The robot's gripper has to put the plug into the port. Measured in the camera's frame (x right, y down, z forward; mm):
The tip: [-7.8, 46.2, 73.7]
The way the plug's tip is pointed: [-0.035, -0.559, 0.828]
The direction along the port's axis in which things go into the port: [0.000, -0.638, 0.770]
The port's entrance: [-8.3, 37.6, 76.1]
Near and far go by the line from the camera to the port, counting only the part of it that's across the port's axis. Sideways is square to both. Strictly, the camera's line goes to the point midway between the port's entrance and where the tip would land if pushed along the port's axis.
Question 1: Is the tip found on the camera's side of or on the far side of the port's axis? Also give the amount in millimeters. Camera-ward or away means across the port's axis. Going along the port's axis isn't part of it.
5.0 mm to the far side

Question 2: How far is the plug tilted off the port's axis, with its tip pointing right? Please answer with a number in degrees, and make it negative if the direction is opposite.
-1

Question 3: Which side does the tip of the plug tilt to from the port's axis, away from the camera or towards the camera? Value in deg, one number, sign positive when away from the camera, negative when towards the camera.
6

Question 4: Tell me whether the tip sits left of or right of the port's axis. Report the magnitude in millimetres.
1.1 mm right
